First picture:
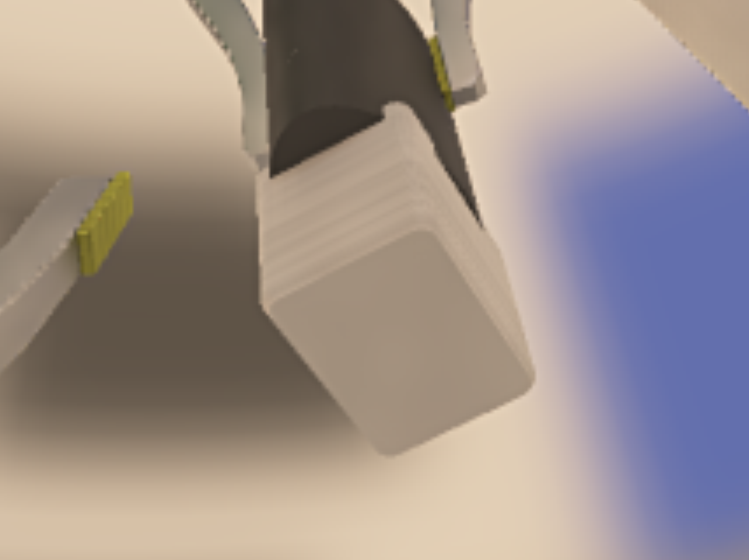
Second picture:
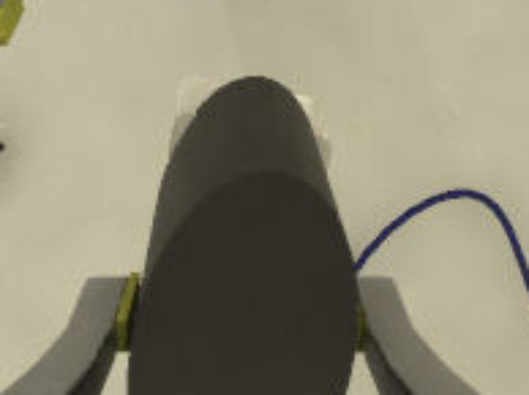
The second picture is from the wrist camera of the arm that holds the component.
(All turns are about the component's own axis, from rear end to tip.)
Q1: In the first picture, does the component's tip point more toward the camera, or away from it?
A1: toward

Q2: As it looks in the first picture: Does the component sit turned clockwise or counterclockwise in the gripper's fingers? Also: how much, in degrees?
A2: counterclockwise, 10°
